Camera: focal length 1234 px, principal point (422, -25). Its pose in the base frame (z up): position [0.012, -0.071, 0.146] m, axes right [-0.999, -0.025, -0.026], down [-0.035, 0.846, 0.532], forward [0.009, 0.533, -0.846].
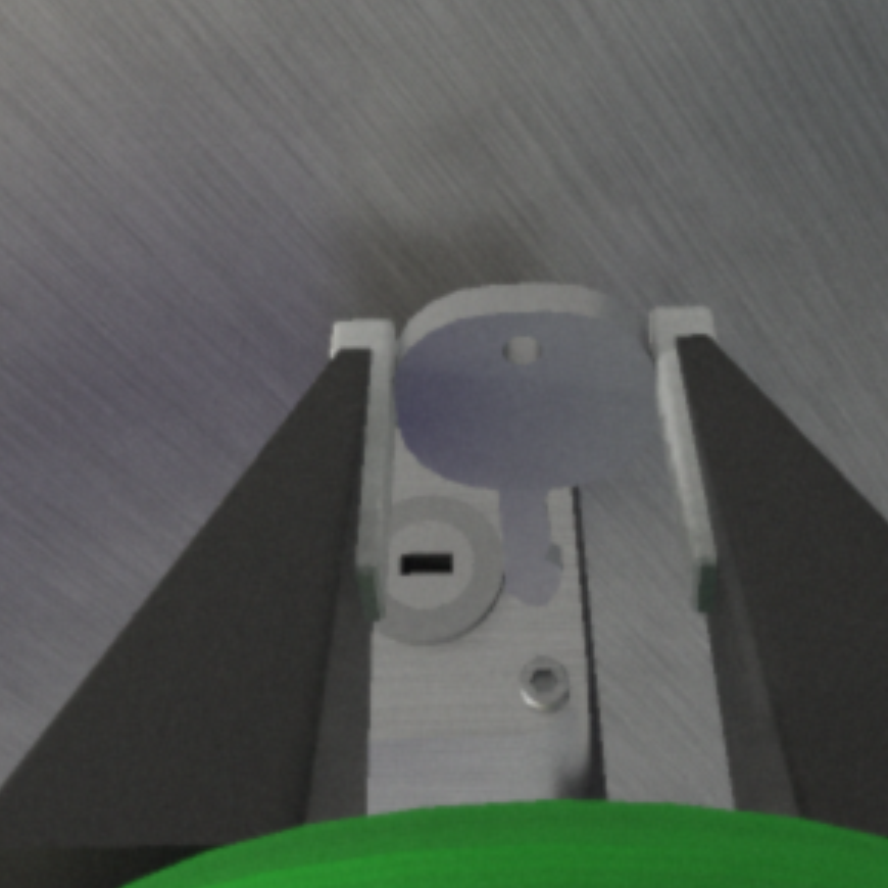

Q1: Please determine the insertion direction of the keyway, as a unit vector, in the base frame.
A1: [-0.12, 0.99, 0.00]
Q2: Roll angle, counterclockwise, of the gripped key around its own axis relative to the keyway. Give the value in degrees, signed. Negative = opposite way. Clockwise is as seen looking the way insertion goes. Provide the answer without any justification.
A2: 0
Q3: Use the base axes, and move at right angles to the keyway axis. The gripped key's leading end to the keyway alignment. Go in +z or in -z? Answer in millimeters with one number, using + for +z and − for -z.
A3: -15.4
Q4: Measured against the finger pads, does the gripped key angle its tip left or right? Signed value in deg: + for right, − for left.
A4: 0
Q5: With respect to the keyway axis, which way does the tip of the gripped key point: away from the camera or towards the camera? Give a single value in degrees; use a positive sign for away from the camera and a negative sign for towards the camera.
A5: -1
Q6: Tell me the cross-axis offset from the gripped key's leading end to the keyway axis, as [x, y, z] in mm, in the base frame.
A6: [15.0, 1.9, -15.4]
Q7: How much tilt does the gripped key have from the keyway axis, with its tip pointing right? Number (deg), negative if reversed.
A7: -1
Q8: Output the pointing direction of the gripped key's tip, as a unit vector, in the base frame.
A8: [-0.11, 0.99, 0.02]
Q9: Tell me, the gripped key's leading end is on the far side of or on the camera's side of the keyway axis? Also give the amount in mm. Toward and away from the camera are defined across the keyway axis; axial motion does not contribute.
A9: camera's side, 17.0 mm
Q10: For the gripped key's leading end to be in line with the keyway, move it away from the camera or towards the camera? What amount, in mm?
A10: away, 17.0 mm
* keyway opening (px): (426, 563)
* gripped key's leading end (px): (536, 595)
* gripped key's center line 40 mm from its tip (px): (522, 360)
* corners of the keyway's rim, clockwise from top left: (400, 553), (453, 552), (453, 573), (399, 575)
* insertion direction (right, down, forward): [0.10, 0.84, 0.53]
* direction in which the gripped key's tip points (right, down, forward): [0.08, 0.86, 0.51]
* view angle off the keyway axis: 33 deg
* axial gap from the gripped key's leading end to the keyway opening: 17.2 mm
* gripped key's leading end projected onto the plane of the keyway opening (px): (543, 674)
